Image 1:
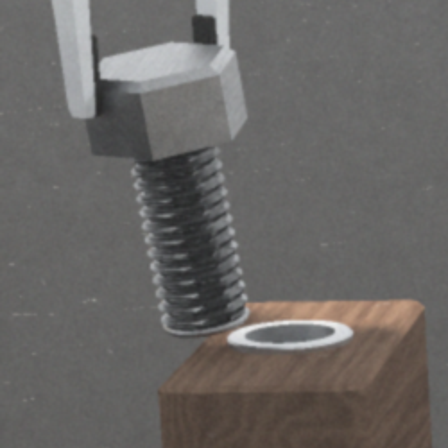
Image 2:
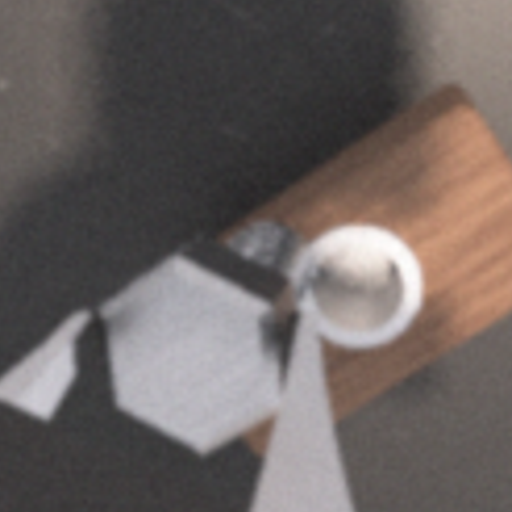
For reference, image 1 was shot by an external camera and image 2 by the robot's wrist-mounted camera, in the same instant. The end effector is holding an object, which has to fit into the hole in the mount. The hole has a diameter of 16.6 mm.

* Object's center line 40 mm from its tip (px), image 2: [205, 340]
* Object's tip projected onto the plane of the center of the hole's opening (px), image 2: [274, 257]

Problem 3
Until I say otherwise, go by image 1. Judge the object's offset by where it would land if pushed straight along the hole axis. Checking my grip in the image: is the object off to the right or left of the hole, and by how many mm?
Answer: Left, 14.7 mm

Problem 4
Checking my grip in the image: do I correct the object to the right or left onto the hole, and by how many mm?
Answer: Right, 14.7 mm

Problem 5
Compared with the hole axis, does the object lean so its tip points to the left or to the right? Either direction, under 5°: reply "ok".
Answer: Right

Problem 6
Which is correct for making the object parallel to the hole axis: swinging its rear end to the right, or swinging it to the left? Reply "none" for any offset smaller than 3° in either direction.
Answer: Right
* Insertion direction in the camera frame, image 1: [0.02, 0.97, 0.25]
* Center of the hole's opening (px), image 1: [290, 333]
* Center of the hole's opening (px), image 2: [358, 288]
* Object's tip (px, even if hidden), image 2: [272, 264]
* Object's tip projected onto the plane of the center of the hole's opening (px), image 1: [208, 345]
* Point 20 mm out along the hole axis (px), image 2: [356, 324]

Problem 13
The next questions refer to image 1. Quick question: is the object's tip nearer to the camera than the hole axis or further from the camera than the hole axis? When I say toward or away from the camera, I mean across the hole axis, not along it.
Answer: Nearer

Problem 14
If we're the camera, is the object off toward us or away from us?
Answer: toward us
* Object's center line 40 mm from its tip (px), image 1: [165, 111]
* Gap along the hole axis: 4.1 mm
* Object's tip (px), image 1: [206, 323]
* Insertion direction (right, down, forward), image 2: [0.00, -0.32, 0.95]
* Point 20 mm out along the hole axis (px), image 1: [282, 226]
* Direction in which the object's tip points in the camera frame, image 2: [0.15, -0.31, 0.94]

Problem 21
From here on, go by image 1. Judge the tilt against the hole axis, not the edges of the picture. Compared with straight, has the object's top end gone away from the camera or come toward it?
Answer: Toward

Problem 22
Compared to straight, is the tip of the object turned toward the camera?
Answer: No

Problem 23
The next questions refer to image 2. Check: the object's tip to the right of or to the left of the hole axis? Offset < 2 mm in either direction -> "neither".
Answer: Left

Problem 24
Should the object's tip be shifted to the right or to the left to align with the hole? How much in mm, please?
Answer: Right, 15.8 mm
